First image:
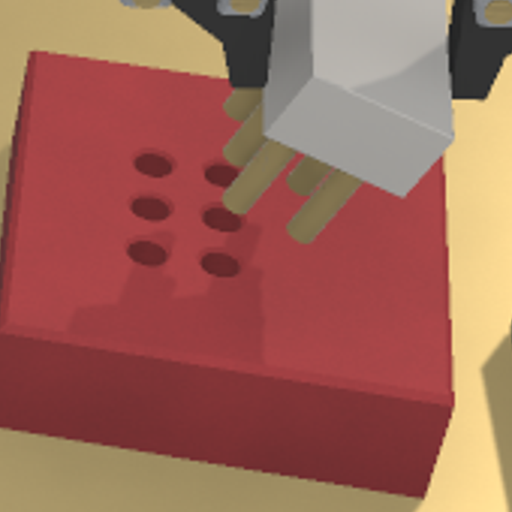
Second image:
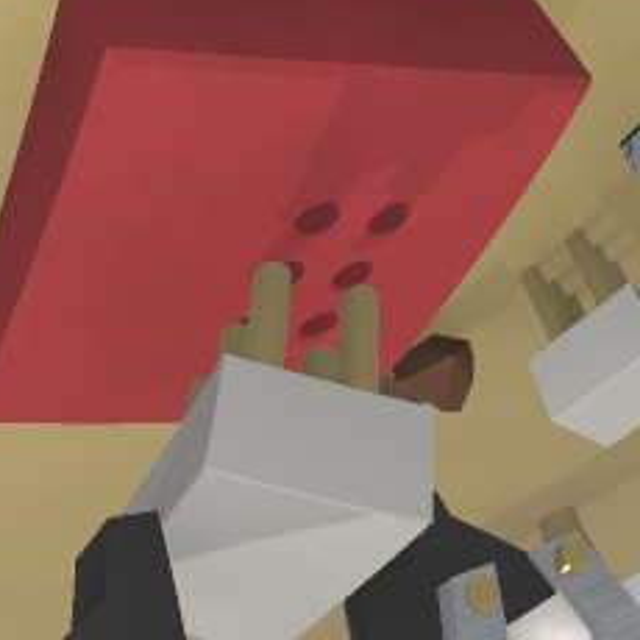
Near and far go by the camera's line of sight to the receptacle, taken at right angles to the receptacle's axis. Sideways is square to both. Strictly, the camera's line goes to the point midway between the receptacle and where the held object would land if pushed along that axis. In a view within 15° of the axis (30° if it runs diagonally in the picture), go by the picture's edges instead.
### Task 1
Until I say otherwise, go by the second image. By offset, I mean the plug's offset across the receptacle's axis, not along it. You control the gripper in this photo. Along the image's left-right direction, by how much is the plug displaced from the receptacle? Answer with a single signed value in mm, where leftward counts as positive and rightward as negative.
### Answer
+8.1 mm

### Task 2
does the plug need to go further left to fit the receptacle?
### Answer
no

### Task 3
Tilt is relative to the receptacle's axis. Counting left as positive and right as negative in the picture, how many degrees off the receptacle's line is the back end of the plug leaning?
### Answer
16°

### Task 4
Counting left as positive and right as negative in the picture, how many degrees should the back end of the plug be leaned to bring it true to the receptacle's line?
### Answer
-16°

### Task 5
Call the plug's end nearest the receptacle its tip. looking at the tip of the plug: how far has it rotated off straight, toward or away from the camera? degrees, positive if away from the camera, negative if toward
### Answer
+13°

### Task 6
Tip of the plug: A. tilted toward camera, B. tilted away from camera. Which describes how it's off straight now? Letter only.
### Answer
B

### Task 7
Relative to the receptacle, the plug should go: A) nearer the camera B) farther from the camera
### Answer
B

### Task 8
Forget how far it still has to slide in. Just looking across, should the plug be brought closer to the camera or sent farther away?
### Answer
farther away
